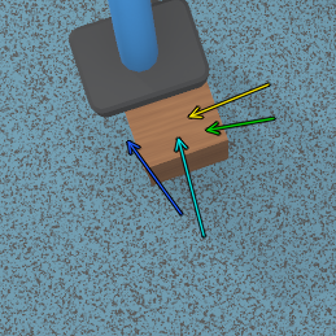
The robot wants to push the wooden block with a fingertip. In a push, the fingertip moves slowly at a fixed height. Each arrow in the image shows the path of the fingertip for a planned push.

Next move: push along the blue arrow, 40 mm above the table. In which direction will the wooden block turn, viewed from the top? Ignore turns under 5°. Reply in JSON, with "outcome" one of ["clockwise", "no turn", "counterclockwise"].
{"outcome": "clockwise"}
